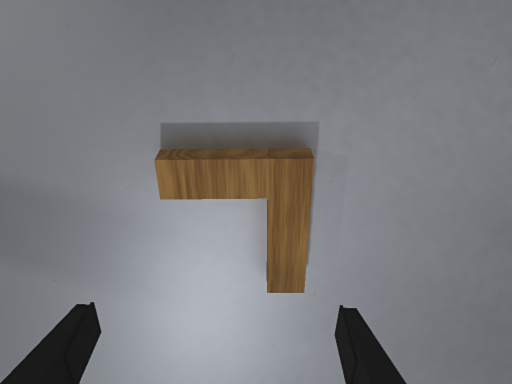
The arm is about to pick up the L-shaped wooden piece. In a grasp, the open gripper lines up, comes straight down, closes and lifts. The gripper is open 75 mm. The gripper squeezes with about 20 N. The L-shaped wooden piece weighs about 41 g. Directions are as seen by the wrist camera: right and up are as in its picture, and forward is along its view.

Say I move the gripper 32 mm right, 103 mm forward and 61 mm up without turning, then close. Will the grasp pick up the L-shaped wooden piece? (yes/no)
no
